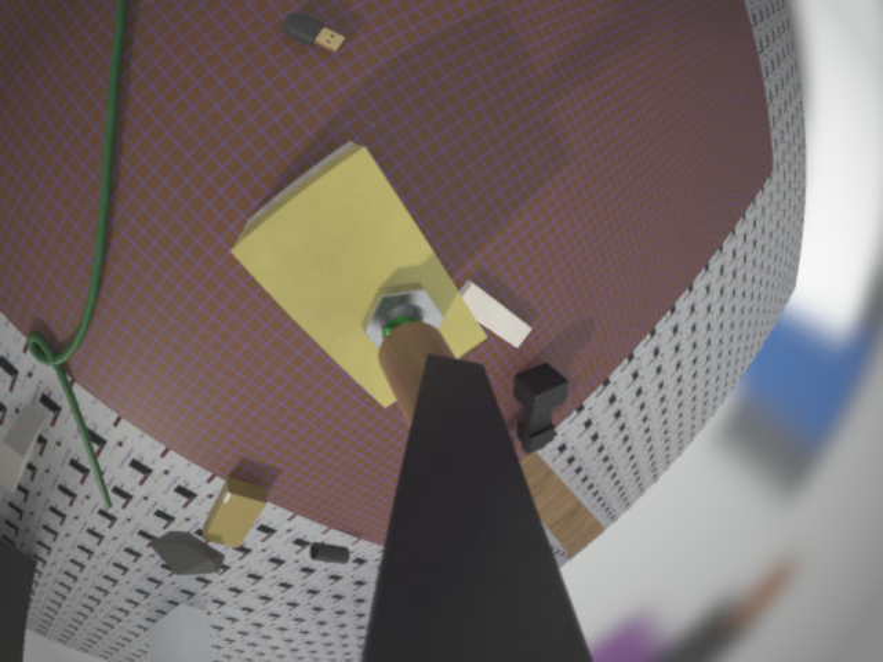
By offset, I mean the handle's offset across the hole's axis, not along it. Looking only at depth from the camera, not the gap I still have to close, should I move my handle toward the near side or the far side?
Toward the far side.

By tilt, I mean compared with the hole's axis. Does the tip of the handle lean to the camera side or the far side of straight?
It leans to the far side, by 3°.

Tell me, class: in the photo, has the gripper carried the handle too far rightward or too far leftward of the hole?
It has carried it too far leftward.
